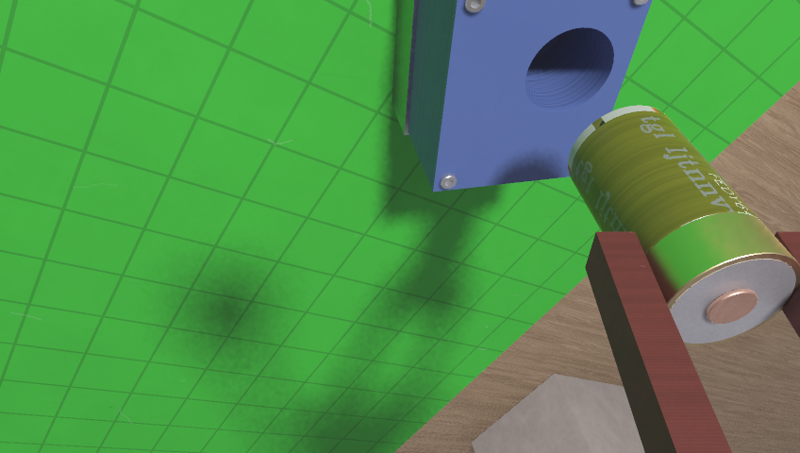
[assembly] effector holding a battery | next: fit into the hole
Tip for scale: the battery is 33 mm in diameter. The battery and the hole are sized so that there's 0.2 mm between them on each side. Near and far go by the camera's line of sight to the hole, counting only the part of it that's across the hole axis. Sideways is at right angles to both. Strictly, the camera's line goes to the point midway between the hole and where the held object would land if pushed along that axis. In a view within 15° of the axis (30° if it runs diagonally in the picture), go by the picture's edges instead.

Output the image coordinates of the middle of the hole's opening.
(569, 72)
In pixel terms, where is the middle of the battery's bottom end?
(619, 151)
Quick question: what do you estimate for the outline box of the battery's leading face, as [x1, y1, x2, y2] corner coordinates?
[567, 105, 672, 193]
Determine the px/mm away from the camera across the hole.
2.1
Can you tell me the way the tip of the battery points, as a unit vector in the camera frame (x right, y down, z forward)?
[-0.14, -0.67, 0.73]
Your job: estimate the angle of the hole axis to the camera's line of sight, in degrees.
41 deg
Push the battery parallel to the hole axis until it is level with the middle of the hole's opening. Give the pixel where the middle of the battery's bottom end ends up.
(561, 80)
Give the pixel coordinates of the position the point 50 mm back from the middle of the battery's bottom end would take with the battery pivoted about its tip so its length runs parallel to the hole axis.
(718, 272)
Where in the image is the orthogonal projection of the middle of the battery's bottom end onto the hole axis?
(630, 143)
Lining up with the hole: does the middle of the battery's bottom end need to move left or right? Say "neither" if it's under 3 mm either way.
right
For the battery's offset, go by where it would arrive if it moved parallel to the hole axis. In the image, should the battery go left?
No
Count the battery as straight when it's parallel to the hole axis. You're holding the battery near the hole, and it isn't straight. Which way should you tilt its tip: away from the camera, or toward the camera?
toward
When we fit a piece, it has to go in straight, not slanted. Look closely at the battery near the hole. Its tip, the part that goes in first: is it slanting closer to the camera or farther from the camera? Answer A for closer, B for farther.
B
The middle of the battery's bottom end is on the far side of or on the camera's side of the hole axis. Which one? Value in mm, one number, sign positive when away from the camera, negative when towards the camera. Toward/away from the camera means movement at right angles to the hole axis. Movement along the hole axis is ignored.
0.2
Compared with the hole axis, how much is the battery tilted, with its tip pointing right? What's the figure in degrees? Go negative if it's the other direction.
2
